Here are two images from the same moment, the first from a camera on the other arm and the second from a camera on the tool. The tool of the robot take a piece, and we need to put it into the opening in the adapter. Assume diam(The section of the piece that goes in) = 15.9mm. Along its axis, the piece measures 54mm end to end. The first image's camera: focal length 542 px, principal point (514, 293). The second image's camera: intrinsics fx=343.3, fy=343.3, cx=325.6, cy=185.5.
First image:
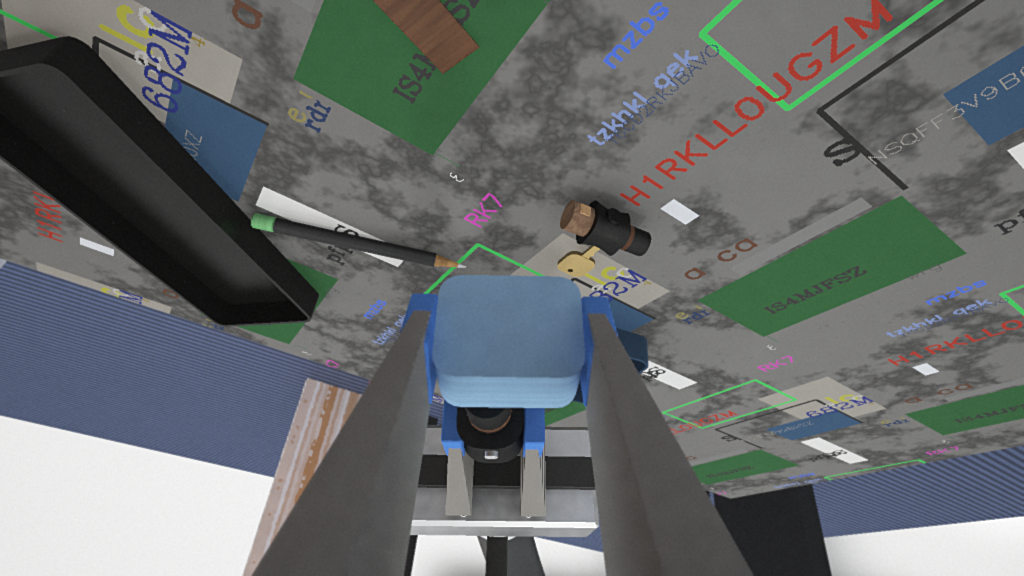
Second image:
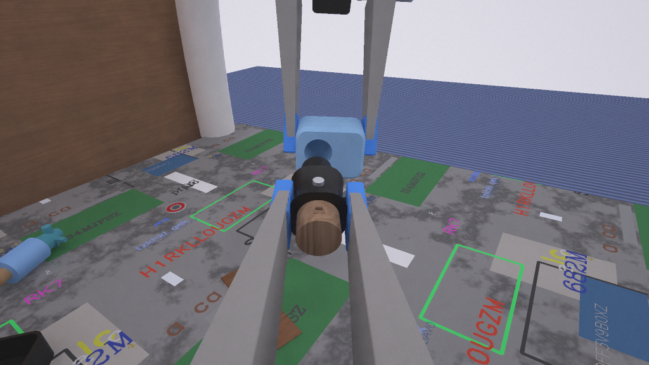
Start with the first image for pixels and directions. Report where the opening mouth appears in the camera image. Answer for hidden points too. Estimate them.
(486, 364)

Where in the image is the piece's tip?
(486, 396)

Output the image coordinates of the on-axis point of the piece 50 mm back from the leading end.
(494, 436)

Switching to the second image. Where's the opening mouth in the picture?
(318, 152)

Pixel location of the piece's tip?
(316, 169)

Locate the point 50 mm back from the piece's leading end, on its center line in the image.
(318, 232)

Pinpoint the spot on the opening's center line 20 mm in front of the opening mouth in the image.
(317, 167)

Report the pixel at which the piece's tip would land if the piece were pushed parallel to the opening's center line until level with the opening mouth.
(317, 151)

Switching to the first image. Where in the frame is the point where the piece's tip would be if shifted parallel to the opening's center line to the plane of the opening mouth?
(484, 366)

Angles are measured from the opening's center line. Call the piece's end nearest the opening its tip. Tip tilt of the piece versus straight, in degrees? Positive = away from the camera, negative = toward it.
-3.2°

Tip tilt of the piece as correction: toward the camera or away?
As correction, the tip should be tilted 3.2° away from the camera.

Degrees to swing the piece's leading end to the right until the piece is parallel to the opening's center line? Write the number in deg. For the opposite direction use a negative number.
2.7

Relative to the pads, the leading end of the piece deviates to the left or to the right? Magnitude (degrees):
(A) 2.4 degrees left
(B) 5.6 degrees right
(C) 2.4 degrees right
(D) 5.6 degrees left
A

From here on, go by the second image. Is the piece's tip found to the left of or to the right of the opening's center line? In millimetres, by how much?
0 mm

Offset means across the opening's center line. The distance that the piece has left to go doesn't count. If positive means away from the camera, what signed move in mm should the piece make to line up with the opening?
+1 mm

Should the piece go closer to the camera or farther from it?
Farther
